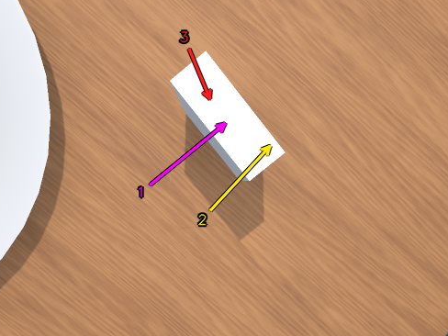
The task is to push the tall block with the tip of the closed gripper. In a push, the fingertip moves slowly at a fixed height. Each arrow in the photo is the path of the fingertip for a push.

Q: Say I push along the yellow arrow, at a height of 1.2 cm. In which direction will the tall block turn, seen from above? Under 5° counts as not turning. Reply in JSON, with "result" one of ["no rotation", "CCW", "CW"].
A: {"result": "CCW"}
